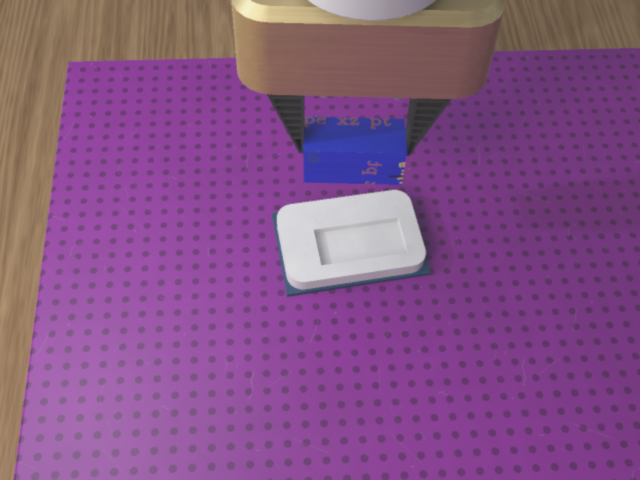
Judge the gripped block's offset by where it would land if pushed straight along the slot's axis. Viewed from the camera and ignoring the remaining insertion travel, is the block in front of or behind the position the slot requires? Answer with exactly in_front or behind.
behind
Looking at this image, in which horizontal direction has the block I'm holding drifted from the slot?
To the left.
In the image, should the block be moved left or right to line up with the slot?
Right
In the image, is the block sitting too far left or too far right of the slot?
Left
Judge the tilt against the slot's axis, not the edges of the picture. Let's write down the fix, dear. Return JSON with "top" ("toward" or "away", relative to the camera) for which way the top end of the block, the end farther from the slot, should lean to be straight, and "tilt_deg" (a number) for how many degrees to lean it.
{"top": "toward", "tilt_deg": 4}
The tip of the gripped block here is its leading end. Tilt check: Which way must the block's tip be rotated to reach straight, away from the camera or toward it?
The tip must be rotated 4° away from the camera.
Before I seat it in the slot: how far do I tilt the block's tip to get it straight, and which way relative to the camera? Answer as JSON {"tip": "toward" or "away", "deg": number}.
{"tip": "away", "deg": 4}
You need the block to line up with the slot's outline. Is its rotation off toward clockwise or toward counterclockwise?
It's off toward clockwise.
